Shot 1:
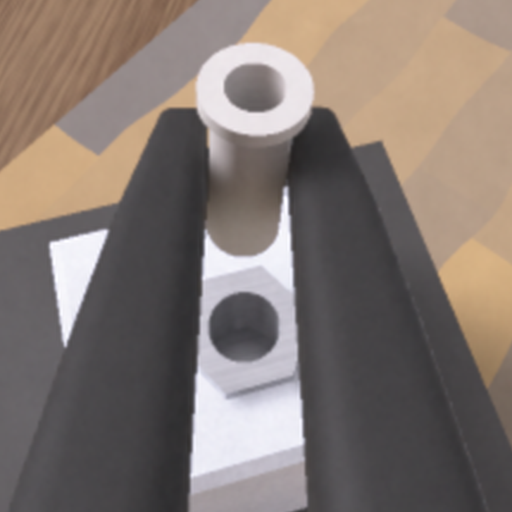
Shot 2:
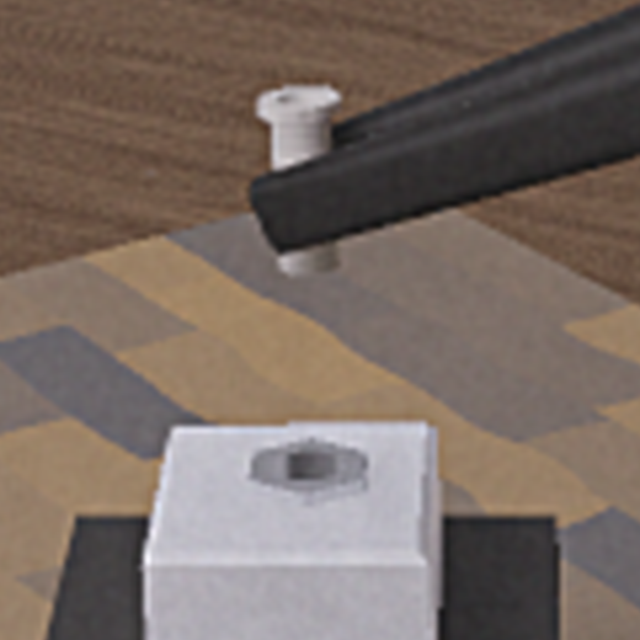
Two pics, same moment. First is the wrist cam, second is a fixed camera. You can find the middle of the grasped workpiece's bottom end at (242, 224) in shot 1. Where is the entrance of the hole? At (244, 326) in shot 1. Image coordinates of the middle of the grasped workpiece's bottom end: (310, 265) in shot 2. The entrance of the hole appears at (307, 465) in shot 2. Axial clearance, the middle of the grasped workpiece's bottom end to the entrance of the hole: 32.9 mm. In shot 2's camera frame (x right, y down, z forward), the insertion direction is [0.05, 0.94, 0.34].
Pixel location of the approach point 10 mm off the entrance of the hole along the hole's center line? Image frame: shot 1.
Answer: (243, 296)

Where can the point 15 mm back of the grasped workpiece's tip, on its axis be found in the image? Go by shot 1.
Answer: (249, 150)

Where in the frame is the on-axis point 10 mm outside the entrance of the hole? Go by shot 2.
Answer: (305, 405)

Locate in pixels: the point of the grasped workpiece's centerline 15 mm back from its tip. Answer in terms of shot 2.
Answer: (303, 169)

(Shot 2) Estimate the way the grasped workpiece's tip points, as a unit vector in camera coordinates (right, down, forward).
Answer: [0.08, 0.96, 0.28]

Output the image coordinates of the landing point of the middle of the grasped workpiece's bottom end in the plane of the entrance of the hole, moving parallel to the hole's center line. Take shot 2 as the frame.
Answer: (318, 467)

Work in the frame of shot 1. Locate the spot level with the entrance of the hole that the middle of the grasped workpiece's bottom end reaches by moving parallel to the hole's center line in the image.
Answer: (243, 337)

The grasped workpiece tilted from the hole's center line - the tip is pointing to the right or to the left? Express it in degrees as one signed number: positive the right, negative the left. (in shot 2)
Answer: 2

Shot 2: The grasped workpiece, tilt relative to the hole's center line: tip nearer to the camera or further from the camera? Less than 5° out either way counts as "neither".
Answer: neither

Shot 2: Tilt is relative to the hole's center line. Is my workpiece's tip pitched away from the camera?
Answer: No.

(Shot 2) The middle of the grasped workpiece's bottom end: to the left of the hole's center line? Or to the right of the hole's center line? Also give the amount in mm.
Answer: 1.5 mm right

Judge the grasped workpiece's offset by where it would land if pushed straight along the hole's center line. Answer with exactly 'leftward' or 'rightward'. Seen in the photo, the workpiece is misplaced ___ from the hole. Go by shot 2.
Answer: rightward
